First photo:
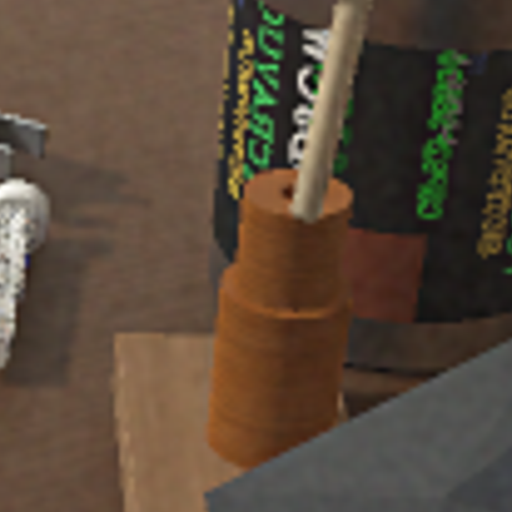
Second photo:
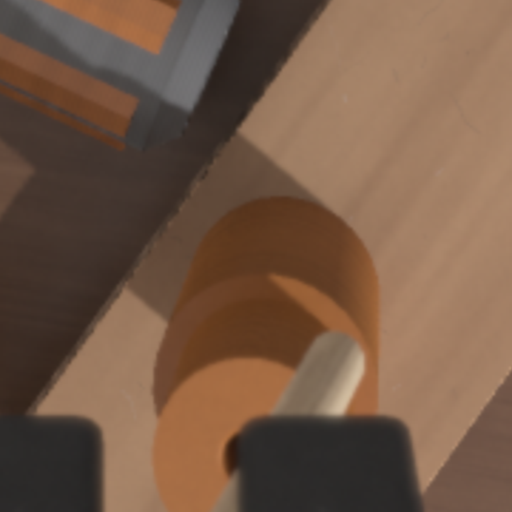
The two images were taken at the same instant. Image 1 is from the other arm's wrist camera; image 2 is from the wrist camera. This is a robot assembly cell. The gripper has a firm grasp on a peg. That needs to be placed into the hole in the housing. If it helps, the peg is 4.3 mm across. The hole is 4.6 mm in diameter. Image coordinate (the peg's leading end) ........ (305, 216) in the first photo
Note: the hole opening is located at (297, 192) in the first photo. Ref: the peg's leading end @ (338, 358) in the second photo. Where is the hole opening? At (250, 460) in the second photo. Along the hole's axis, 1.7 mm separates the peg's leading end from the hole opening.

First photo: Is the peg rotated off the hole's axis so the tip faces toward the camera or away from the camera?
Toward

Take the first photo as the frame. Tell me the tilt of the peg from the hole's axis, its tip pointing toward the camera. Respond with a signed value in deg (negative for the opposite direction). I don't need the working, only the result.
7

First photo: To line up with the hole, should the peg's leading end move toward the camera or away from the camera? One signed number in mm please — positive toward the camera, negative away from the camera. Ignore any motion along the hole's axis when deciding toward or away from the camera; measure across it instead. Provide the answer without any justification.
-10.9
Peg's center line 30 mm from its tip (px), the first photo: (353, 6)
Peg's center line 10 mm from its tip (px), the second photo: (312, 404)
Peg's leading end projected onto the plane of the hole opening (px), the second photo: (338, 350)
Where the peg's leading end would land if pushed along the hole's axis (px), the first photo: (303, 227)

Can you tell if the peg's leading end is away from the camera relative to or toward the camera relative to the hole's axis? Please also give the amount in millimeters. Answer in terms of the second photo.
Toward, 9.5 mm

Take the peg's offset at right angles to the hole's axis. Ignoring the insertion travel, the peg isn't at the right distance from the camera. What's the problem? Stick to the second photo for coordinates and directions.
It's too close to the camera.

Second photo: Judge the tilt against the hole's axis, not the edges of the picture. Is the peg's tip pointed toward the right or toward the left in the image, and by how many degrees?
Toward the right, 9°

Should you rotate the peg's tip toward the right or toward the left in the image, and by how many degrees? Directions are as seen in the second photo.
Toward the left, 9°
